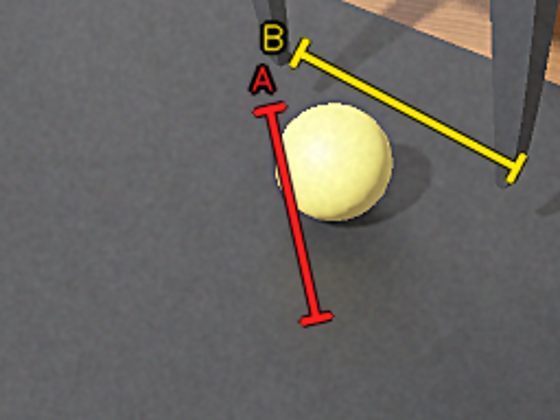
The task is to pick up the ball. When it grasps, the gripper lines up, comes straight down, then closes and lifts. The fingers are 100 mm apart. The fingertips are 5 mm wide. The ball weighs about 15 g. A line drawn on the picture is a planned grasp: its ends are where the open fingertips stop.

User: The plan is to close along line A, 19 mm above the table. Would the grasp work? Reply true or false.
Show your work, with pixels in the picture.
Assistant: Open fingertips: [269, 109] and [316, 318]
Way in: clear.
The fingers overlap it by 12 mm from their tips.
They only catch its edge, so the first finger pushes it aside.
Answer: false
